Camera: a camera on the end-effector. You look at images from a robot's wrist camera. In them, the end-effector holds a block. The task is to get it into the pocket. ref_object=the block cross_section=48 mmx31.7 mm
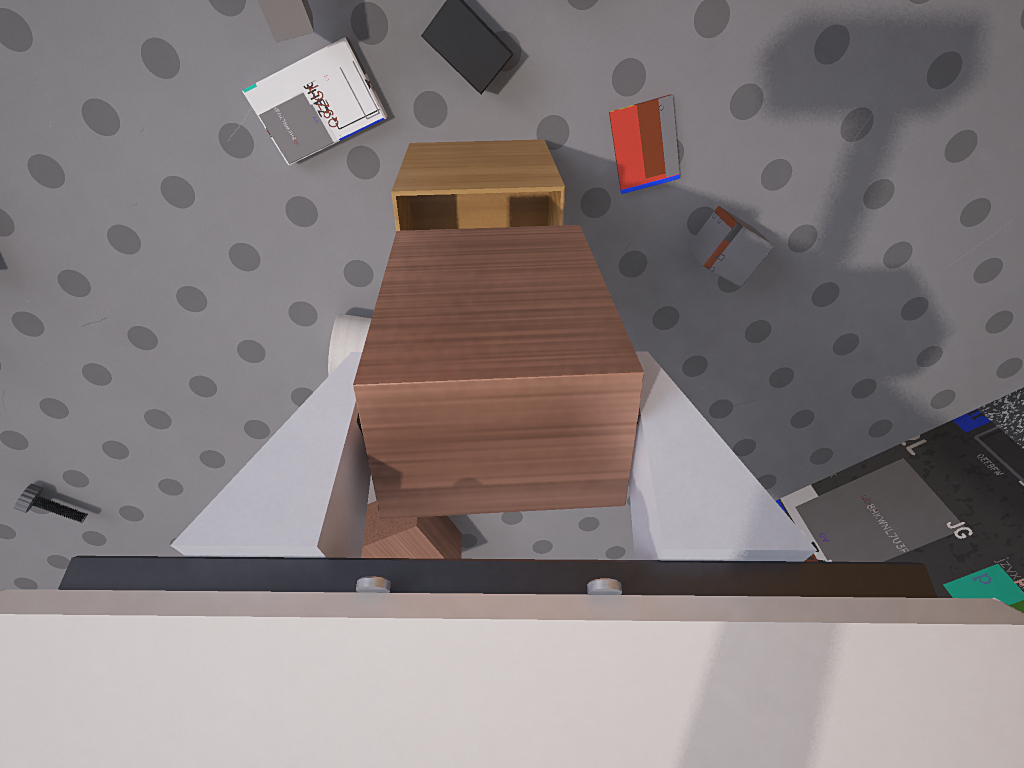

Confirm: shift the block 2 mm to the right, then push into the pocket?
Not yet. That move goes the wrong way. Move the block 2 mm to the left. Then guide it straight in.
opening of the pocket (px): [481, 246]
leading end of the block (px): [490, 283]
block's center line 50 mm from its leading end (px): [497, 386]
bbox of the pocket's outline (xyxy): [395, 191, 561, 297]
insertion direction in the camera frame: [-0.06, -0.57, 0.82]
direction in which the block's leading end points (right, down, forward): [-0.06, -0.57, 0.82]
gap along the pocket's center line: 29 mm
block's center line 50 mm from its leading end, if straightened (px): [496, 385]
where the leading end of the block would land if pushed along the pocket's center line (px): [488, 244]
